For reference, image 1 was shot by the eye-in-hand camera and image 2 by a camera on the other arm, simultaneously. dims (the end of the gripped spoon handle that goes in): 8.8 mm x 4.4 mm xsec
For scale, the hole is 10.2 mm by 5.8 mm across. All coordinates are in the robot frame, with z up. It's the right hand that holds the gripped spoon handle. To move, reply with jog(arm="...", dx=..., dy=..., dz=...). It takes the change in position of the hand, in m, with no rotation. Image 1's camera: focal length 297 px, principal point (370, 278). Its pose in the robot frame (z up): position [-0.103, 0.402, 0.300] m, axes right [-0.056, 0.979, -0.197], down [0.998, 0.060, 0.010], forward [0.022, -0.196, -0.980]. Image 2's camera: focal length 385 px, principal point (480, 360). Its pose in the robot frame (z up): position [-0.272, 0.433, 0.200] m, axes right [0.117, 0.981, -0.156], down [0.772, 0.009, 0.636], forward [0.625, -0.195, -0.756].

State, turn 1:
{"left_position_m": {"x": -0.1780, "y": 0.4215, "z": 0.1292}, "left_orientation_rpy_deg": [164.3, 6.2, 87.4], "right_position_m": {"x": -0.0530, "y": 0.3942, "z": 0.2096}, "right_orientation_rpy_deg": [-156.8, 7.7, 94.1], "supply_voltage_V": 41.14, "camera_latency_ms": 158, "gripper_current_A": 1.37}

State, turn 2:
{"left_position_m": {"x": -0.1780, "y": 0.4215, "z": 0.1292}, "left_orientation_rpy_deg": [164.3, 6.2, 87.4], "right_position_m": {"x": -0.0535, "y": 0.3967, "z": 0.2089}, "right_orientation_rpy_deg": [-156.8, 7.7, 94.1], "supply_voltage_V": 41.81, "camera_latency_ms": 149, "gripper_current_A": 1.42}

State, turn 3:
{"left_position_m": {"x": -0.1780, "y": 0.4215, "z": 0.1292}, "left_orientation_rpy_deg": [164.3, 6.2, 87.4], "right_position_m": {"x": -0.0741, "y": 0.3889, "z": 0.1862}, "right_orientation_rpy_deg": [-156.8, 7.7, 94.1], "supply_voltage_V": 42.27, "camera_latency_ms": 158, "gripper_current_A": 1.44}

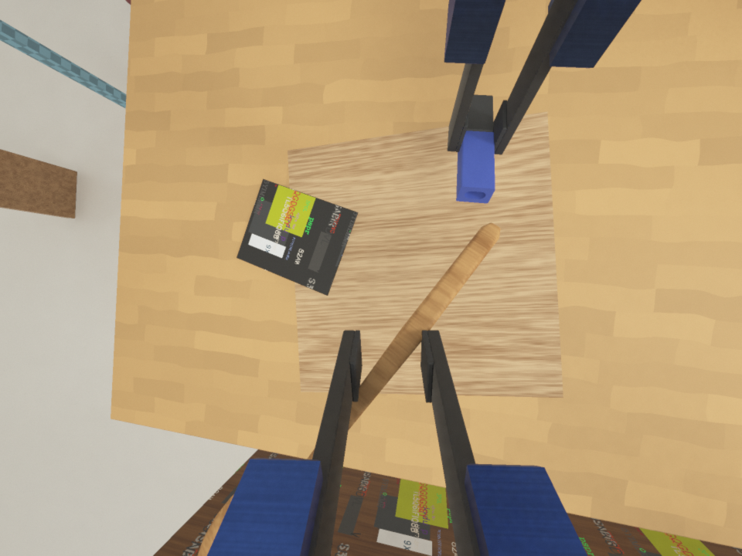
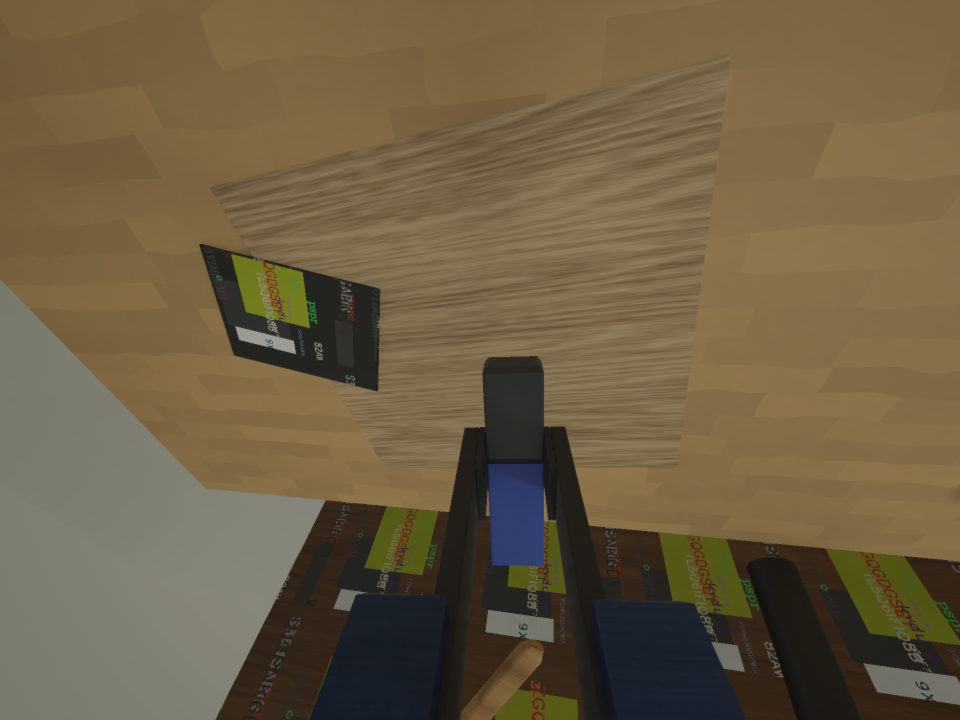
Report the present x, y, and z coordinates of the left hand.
{"x": -0.1780, "y": 0.4215, "z": 0.1292}
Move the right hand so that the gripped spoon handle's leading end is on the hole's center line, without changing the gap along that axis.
jog(arm="right", dx=0.0043, dy=-0.0065, dz=-0.0105)
